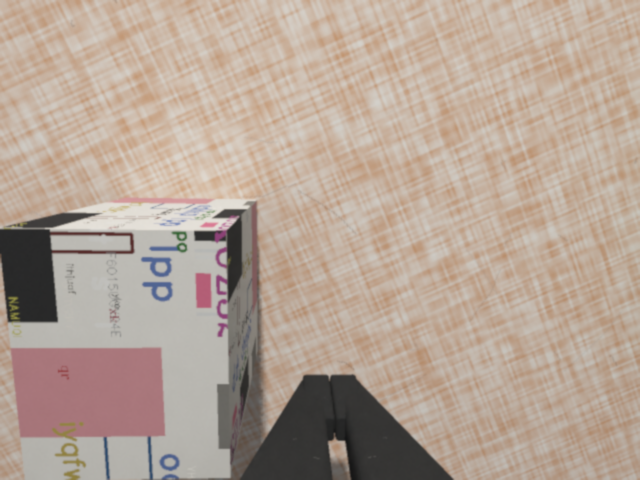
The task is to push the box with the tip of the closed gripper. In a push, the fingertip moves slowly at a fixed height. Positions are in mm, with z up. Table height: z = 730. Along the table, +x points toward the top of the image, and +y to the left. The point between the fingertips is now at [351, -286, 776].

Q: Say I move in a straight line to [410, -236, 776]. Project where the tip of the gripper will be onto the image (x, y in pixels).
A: [155, 196]

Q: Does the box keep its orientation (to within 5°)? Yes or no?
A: No

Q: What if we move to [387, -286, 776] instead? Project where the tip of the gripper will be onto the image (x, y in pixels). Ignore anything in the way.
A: [329, 272]

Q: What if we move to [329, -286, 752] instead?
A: [324, 407]
